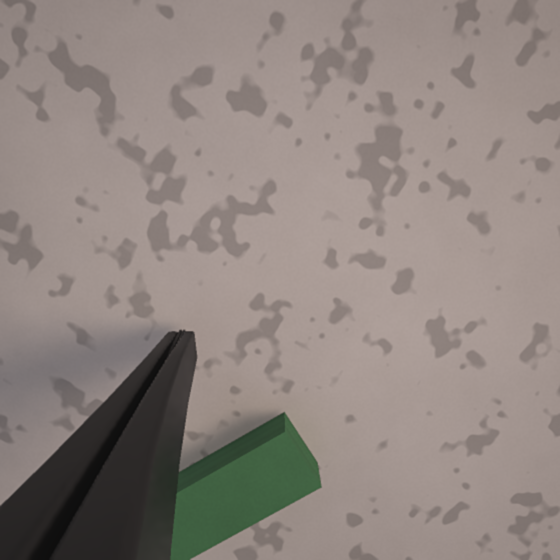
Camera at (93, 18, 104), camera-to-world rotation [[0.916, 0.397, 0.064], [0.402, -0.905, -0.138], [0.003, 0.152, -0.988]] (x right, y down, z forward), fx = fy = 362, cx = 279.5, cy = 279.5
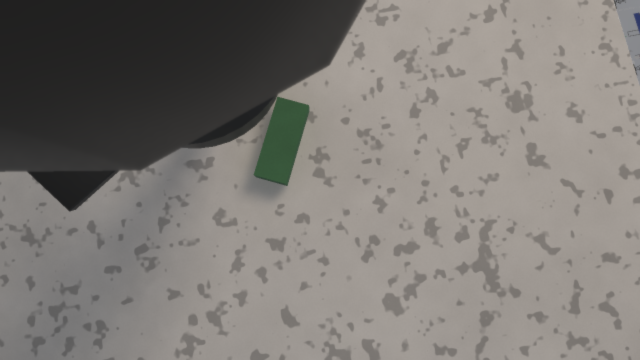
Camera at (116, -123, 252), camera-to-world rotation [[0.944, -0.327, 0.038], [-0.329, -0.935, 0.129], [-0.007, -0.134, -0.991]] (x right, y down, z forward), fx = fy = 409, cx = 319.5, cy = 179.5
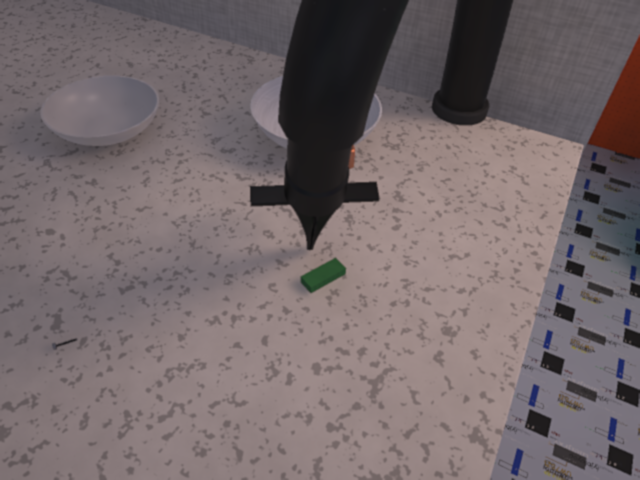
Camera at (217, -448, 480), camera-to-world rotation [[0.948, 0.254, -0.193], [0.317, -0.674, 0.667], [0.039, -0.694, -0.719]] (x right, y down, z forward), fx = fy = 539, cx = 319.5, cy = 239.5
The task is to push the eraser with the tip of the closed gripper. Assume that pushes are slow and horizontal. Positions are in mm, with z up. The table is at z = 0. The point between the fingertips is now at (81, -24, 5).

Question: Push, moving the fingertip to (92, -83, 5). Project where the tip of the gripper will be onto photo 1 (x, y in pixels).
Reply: (145, 524)

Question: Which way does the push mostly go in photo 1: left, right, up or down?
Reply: down

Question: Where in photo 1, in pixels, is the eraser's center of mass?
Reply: (230, 488)

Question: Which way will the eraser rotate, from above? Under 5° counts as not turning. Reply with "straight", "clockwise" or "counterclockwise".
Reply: counterclockwise
